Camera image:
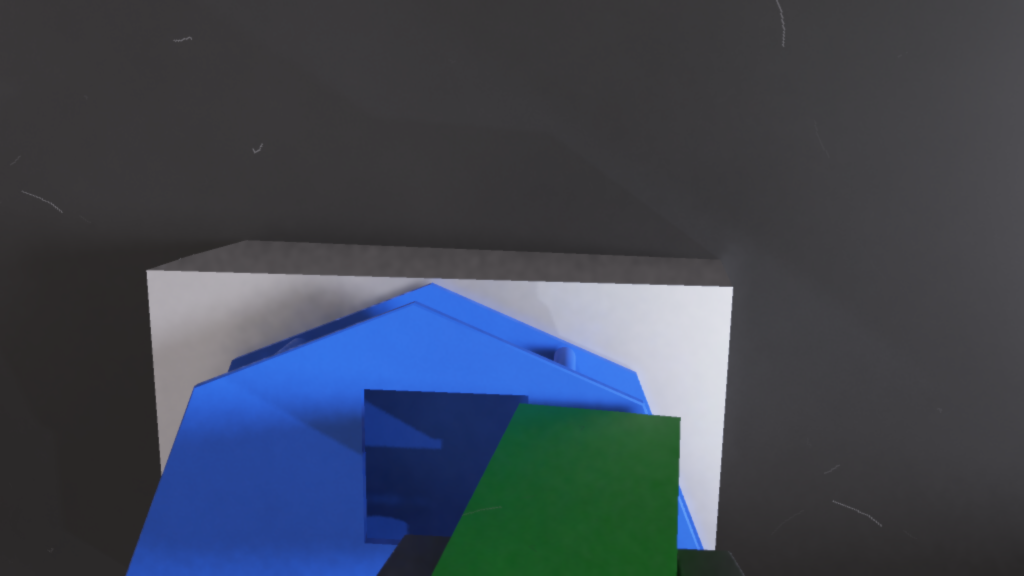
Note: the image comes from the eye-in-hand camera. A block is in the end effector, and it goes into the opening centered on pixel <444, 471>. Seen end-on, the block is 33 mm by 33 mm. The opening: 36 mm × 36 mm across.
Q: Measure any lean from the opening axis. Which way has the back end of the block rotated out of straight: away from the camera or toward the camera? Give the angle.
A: Away from the camera, 5°
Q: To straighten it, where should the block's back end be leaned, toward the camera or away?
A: It should be leaned toward the camera.
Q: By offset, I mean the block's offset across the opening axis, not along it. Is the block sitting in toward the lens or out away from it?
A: in
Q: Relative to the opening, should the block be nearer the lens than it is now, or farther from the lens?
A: Farther
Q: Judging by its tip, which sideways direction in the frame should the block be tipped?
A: Left
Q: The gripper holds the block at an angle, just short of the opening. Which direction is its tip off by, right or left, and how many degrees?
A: Right, 7 degrees
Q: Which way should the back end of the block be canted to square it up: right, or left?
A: It should be canted right.
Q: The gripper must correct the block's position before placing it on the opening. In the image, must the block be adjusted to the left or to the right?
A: To the left
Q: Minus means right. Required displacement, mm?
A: 32.4 mm
